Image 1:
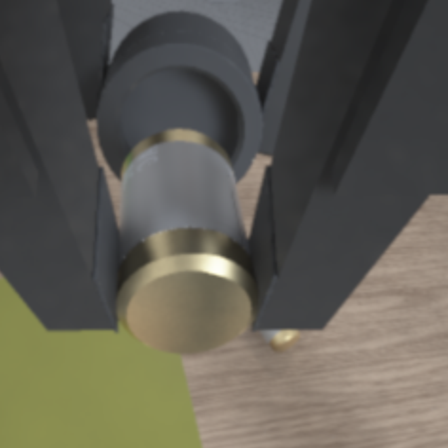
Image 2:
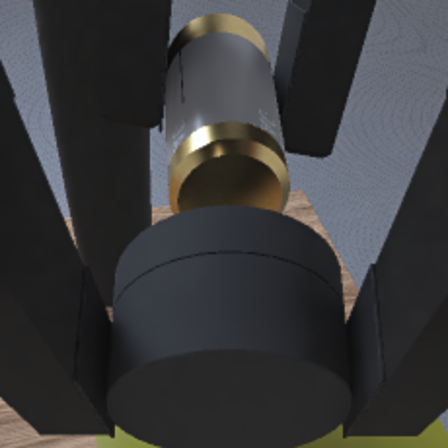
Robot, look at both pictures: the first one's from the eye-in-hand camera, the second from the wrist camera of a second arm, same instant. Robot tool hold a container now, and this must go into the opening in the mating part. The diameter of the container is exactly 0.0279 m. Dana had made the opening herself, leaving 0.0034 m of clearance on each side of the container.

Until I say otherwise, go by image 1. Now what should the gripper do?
Tilt the container's rear end 3° left and 3° closer to the camera, pivoting on its leading end. Then push it straight in.
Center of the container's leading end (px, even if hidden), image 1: [177, 178]
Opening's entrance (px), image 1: [179, 135]
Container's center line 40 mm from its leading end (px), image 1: [186, 291]
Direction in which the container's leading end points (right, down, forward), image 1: [-0.06, -0.77, 0.64]
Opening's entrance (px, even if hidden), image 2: [228, 292]
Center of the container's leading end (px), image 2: [229, 202]
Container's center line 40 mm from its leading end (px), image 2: [218, 88]
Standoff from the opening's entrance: 24.3 mm
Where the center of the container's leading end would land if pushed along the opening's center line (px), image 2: [230, 291]
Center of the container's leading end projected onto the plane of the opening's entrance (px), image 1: [177, 133]
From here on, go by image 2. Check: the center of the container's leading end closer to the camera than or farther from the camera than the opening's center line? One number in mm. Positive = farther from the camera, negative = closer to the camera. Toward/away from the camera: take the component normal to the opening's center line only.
-0.4
